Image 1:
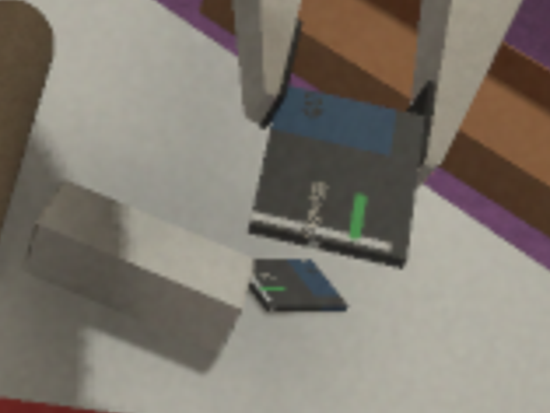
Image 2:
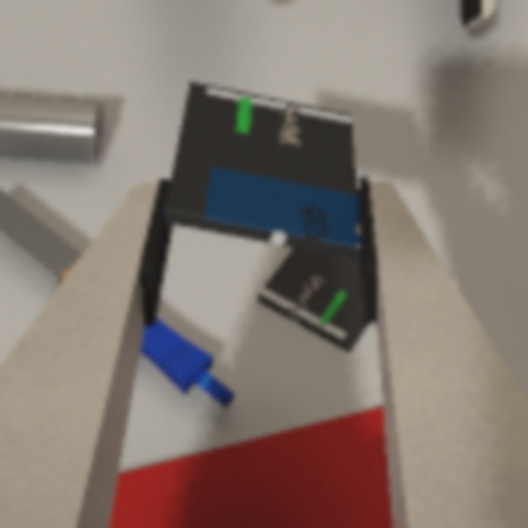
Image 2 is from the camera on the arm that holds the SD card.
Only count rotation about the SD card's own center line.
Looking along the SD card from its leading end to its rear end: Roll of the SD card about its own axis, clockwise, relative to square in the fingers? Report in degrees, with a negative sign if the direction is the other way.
-14
